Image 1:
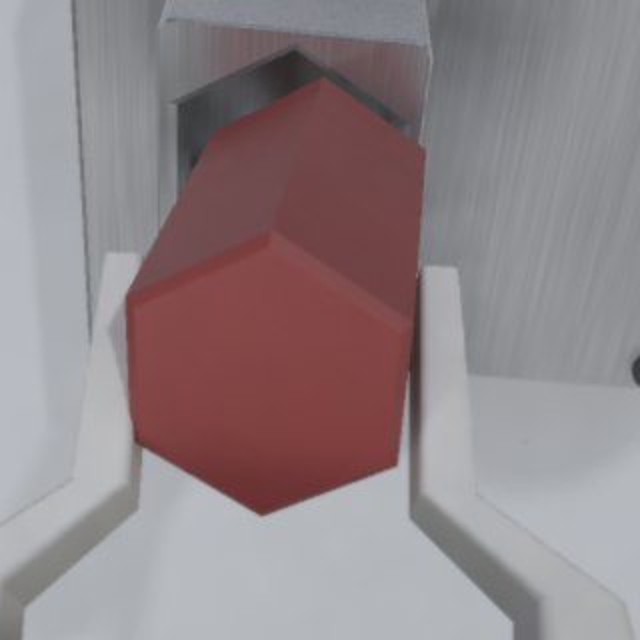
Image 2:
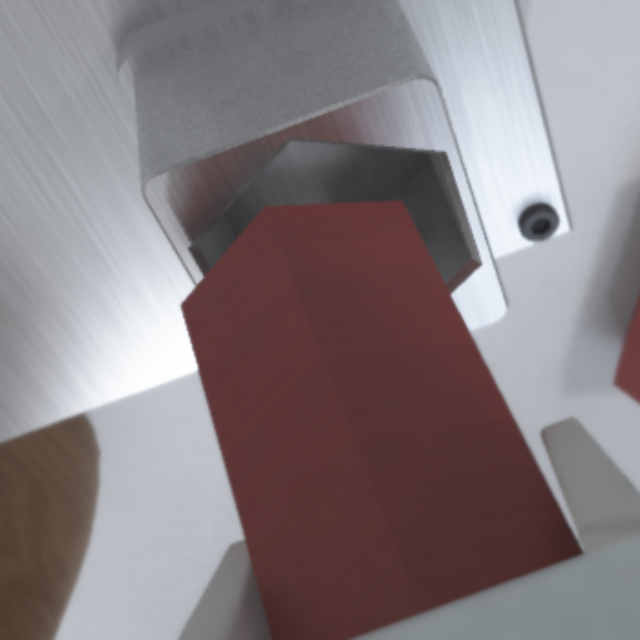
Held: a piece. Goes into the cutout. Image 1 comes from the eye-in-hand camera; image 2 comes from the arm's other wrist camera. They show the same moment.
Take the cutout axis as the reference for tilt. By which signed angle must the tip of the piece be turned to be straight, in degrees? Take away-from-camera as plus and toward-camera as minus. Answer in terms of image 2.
+6°
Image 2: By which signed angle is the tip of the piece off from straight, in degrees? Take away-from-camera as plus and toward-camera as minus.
-6°
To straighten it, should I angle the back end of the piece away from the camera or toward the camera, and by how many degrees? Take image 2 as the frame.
Toward the camera, 6 degrees
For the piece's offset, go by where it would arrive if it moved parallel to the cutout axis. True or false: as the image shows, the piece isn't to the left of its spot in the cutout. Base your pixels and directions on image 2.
False
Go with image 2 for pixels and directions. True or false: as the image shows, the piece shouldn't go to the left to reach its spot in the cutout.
True
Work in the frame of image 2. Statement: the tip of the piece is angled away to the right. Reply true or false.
false
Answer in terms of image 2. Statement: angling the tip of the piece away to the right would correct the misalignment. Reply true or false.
true
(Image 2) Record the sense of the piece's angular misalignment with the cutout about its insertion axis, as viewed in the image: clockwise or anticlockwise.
anticlockwise
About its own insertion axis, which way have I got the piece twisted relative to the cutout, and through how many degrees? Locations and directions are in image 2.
Counterclockwise, through 2 degrees.
